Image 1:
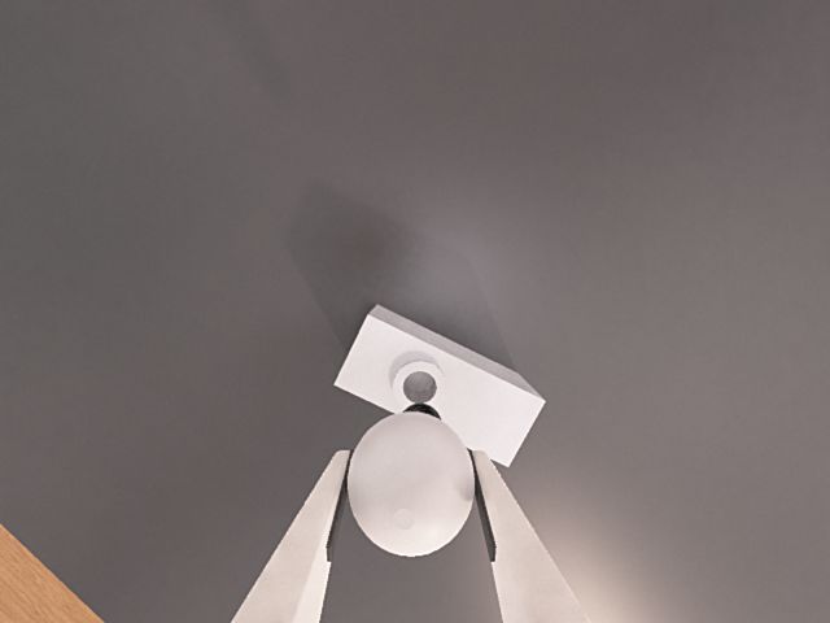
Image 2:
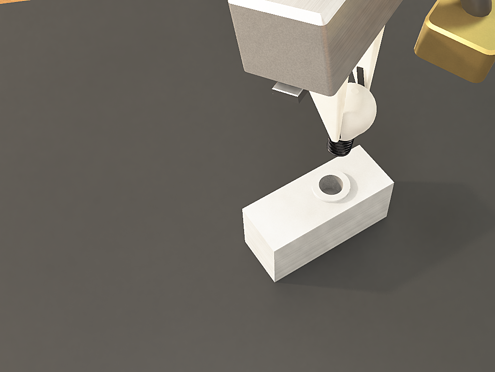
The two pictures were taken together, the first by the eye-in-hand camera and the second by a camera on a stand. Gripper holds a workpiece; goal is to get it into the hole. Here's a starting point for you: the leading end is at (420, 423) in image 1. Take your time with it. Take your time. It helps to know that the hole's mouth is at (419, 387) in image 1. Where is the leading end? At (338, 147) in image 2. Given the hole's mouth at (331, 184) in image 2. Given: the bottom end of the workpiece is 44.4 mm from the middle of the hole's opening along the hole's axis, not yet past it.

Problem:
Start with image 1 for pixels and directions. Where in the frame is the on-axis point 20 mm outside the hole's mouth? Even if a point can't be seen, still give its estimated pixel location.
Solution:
(420, 403)
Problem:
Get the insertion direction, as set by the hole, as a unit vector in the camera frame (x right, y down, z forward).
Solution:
[0.00, -0.11, 0.99]
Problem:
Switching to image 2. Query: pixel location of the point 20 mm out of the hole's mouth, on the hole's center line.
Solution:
(332, 168)
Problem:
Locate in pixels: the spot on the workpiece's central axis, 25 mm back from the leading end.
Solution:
(345, 122)
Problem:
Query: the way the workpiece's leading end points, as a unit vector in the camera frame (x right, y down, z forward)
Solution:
[-0.08, 0.60, 0.80]
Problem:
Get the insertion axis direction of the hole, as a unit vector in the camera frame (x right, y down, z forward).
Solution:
[0.04, 0.57, 0.82]
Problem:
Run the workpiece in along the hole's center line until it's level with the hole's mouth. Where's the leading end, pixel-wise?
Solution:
(334, 185)
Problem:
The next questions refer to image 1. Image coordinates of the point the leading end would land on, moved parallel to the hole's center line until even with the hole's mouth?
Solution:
(418, 382)
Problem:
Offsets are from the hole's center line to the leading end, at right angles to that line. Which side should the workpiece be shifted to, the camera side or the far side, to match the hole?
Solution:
The far side, 2.5 mm.
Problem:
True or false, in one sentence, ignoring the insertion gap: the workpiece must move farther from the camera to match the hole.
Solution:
True, it must move farther from the camera.
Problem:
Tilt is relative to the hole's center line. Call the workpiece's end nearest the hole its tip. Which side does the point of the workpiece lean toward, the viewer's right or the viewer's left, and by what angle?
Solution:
The viewer's right, 5°
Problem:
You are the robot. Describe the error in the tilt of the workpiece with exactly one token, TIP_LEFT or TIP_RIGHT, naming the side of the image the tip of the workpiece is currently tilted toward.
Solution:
TIP_RIGHT
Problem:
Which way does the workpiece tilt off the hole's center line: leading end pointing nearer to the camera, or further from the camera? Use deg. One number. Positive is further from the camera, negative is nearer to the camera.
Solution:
5
